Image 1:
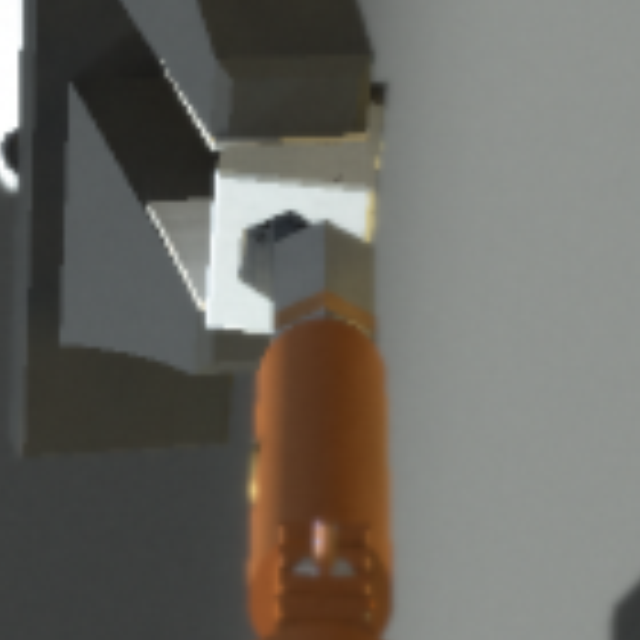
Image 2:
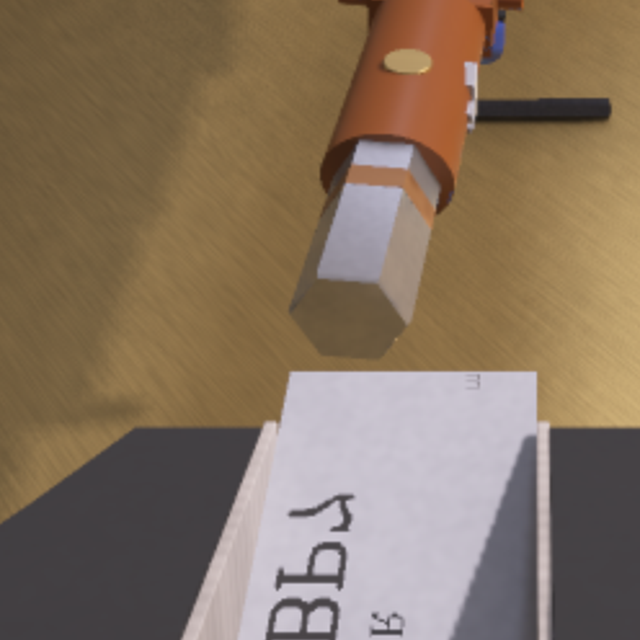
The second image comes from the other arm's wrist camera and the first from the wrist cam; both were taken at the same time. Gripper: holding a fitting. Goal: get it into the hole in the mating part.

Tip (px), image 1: [323, 266]
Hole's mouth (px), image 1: [287, 260]
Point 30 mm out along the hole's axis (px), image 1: [251, 447]
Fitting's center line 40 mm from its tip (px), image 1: [321, 595]
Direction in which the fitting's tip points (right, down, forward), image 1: [0.03, -0.60, 0.80]
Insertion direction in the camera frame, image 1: [0.10, -0.54, 0.84]
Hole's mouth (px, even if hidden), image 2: [419, 438]
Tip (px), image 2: [348, 320]
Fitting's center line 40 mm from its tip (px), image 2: [428, 31]
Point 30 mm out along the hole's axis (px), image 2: [447, 125]
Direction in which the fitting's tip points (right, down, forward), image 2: [-0.06, 0.54, -0.84]
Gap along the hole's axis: 1.26 cm
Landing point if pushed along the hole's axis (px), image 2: [324, 473]
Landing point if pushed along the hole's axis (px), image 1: [334, 196]
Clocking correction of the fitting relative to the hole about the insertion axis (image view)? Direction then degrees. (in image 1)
CW 3 deg
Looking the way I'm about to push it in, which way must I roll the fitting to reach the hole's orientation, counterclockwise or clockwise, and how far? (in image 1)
Clockwise, 3°.
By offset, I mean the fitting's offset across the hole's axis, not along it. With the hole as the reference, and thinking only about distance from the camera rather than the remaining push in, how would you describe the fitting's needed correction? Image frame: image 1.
Further from the camera
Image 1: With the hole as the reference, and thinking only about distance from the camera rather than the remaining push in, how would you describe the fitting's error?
Closer to the camera than the target
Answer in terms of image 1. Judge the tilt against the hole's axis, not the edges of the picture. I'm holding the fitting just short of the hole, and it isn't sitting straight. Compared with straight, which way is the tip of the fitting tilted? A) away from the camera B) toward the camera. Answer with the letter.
B
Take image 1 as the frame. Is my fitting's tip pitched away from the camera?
No.
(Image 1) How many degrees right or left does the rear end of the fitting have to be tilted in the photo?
4° left.
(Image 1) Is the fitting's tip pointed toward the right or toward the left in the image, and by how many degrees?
Toward the left, 4°
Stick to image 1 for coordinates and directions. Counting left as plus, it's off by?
-2.8 mm
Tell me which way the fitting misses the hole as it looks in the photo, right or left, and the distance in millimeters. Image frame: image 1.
Right, 2.8 millimeters
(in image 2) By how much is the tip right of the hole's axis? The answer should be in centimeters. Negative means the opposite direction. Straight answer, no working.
-0.53
